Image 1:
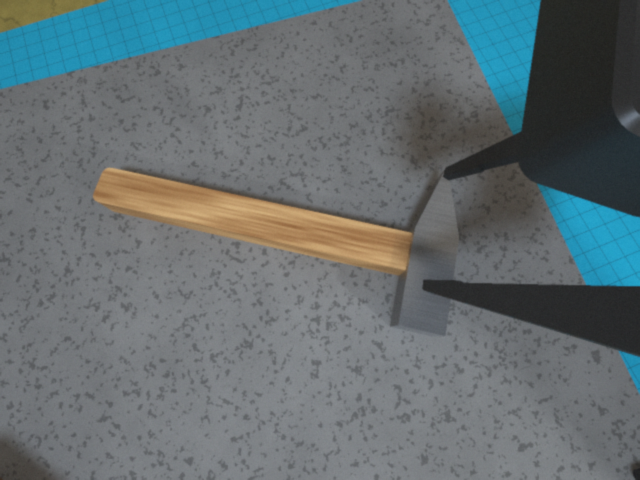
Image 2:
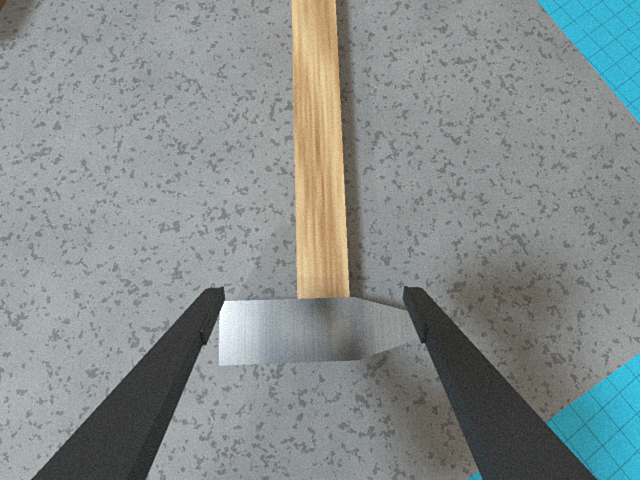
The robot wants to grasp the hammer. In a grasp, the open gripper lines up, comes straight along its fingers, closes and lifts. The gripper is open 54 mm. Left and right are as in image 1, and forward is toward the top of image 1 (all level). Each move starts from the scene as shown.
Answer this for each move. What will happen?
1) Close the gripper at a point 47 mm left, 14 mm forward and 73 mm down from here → It swings in the fingers, since they grip too far from its center of mass.
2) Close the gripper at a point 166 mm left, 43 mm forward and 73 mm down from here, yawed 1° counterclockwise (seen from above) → It swings in the fingers, since they grip too far from its center of mass.
